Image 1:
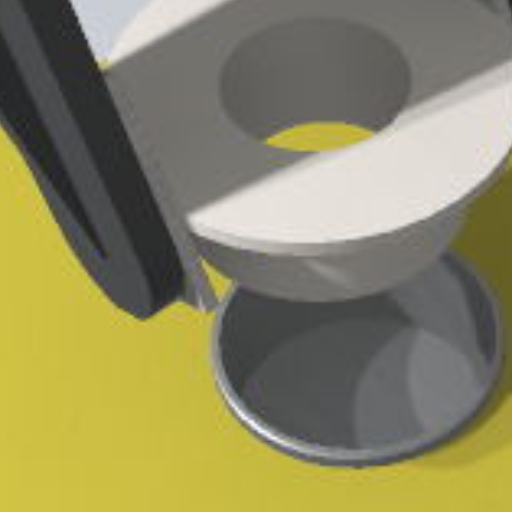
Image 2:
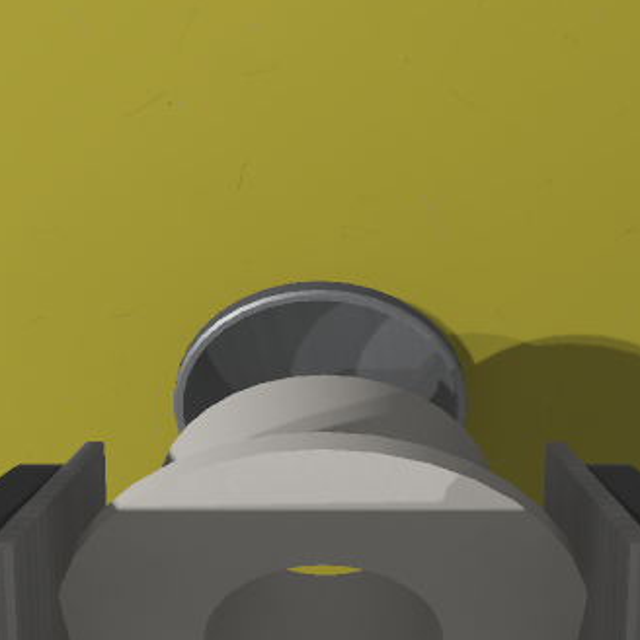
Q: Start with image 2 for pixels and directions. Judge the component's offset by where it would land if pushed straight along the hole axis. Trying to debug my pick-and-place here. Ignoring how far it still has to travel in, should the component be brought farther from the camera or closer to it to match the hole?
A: Farther
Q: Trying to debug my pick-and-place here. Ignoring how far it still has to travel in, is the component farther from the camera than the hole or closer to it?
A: Closer
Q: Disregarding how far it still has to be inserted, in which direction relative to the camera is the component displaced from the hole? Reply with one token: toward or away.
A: toward
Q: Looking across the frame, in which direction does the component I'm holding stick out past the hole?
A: To the right.
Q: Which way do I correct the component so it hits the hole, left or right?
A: left
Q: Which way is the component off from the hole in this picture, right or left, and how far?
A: Right, 0.7 mm
